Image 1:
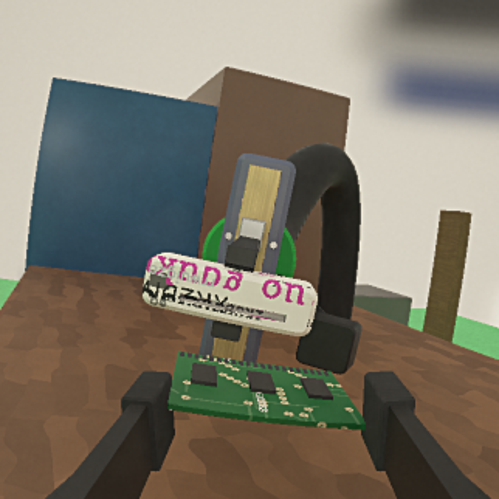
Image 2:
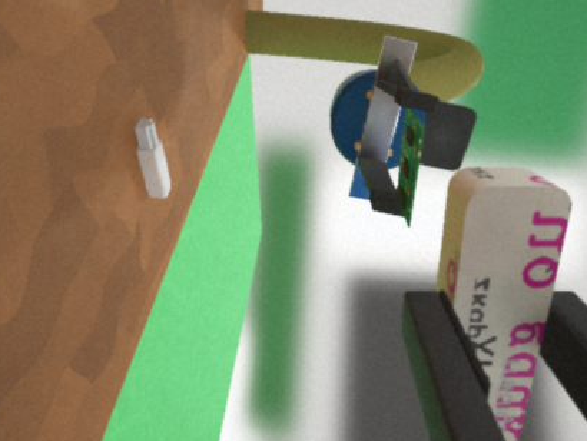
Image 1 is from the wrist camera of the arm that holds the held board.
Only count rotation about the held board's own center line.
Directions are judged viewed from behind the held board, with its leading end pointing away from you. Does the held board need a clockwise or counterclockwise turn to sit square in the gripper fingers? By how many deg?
counterclockwise, 10°
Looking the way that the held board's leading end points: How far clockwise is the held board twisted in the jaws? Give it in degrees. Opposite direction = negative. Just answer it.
10
